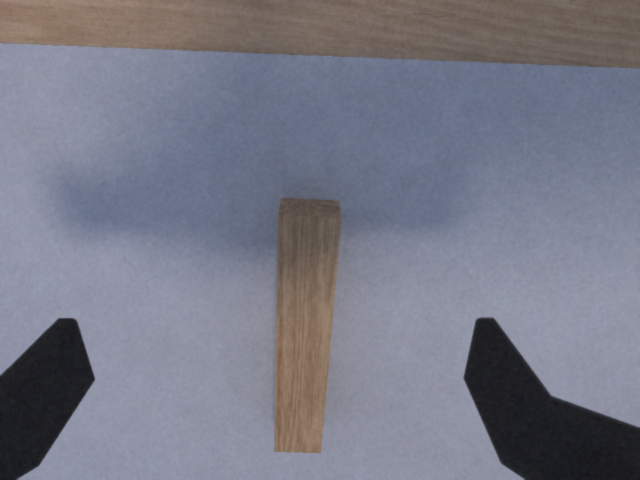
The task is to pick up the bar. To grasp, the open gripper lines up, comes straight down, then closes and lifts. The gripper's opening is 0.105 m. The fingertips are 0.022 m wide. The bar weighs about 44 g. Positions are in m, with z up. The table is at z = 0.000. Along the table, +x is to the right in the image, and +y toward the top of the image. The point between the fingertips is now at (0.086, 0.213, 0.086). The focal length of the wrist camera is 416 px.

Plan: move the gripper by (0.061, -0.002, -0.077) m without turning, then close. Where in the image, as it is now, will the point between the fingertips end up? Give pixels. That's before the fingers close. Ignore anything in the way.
(429, 234)

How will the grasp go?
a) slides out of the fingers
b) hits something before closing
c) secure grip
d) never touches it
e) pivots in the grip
b
